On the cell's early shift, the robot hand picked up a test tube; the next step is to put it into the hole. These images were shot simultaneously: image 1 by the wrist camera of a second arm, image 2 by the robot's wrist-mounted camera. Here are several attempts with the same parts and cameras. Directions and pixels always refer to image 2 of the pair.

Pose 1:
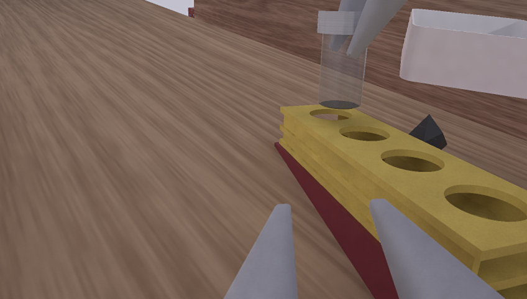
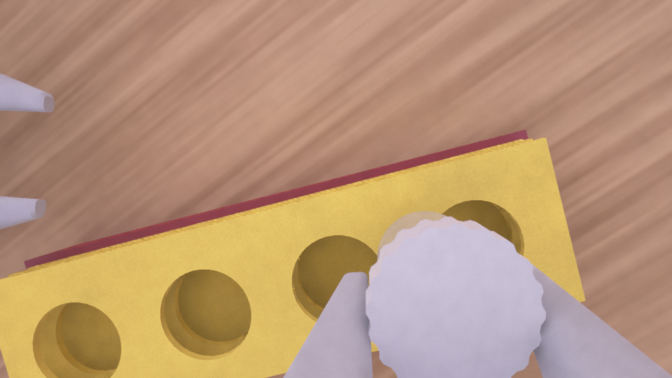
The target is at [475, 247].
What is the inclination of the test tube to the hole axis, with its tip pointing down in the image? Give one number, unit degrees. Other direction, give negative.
0
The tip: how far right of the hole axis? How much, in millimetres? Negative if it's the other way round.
-18
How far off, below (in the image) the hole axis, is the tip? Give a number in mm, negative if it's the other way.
+1
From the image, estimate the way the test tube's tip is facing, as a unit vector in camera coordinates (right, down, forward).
[0.05, -0.07, 1.00]

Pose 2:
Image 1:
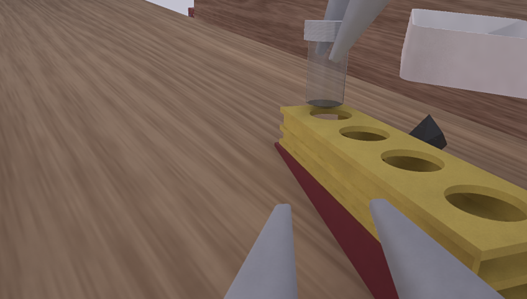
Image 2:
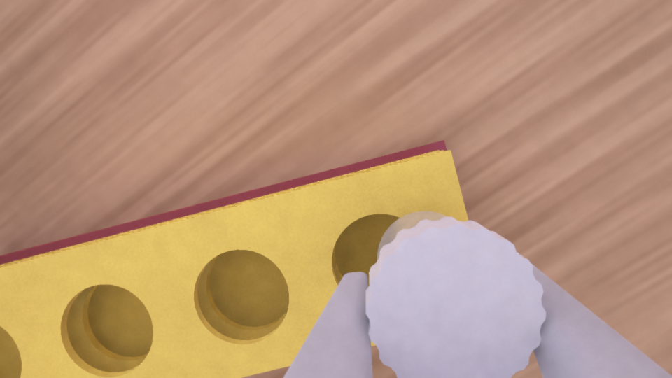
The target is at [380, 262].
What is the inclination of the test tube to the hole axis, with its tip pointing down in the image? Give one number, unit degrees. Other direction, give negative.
0
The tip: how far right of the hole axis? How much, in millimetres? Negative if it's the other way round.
+13
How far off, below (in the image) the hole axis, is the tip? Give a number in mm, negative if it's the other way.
-3
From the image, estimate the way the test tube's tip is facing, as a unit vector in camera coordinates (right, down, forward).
[0.05, -0.07, 1.00]
